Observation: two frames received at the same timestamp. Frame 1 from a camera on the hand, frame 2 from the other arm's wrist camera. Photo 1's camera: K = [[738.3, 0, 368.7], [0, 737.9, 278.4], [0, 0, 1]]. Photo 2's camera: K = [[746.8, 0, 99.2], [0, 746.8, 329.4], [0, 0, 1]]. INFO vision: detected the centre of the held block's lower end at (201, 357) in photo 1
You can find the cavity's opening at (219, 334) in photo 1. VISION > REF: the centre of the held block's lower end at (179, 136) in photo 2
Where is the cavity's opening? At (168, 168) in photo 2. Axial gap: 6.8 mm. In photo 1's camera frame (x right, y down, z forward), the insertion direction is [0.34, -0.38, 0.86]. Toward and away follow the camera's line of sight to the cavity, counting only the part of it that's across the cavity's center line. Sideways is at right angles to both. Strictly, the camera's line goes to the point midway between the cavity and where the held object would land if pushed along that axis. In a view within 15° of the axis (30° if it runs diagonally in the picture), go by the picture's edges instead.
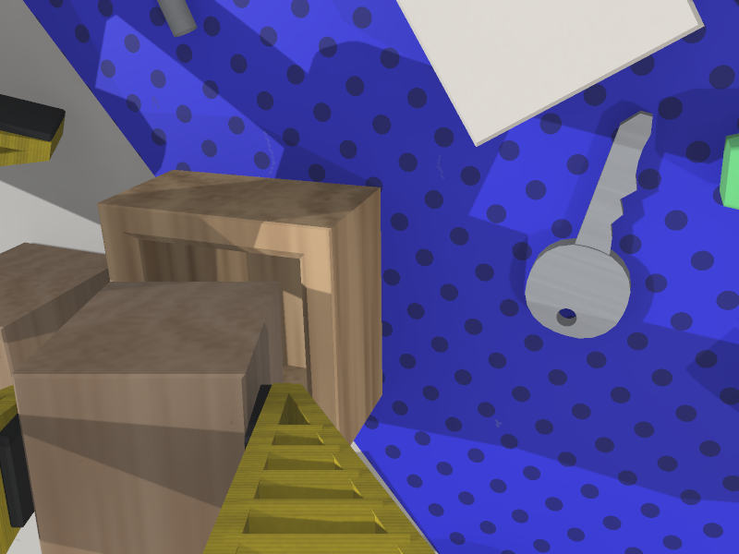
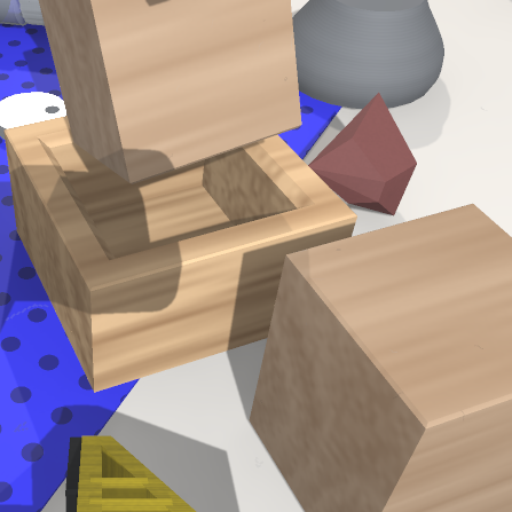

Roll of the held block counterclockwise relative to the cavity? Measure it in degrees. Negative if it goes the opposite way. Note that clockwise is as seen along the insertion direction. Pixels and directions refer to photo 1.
0.0
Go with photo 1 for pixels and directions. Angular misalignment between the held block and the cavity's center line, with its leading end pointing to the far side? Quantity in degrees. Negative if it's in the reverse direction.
18.2
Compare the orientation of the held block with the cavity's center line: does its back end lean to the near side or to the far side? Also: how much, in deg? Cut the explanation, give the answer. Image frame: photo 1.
18.2 degrees to the near side
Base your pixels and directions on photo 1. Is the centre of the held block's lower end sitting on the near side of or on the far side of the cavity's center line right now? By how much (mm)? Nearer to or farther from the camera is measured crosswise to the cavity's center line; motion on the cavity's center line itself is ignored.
1.4 mm to the far side
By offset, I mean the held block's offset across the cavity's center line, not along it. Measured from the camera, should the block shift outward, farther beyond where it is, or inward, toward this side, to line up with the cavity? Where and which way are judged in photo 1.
Inward
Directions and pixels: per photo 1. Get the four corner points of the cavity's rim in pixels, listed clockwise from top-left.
(132, 242), (295, 262), (305, 425), (155, 395)
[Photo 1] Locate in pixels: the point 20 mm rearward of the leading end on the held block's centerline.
(175, 406)
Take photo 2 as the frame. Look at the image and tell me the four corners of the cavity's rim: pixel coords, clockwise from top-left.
(49, 139), (210, 102), (299, 200), (115, 250)
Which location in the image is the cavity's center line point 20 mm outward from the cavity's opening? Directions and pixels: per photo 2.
(173, 71)
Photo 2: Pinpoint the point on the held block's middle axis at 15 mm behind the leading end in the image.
(164, 54)
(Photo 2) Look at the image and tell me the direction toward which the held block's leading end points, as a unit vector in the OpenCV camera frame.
[0.22, 0.84, 0.50]
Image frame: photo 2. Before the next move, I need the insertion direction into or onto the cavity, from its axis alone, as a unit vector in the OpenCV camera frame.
[0.02, 0.67, 0.74]
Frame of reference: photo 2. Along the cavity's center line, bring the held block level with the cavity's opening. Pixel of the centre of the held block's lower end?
(177, 167)
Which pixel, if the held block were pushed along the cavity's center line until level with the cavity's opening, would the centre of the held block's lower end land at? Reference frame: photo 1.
(218, 342)
